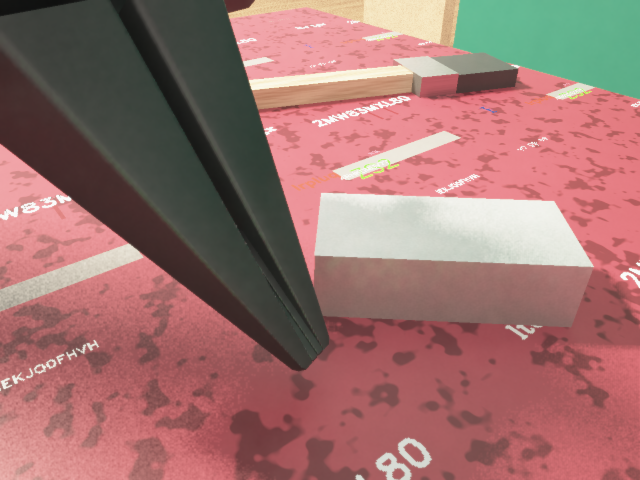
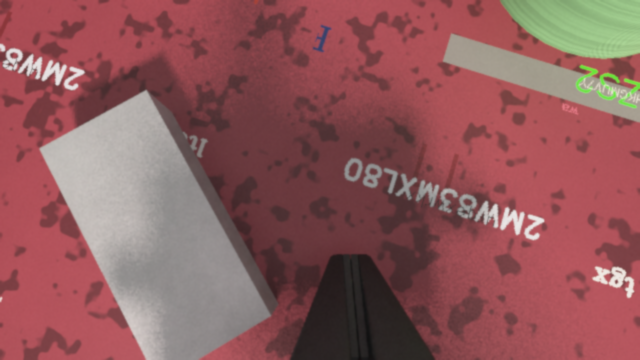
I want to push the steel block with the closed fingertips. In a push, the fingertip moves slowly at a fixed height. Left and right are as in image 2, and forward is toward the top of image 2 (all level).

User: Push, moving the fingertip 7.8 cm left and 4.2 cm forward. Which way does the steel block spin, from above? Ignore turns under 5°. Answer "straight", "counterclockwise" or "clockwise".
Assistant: counterclockwise
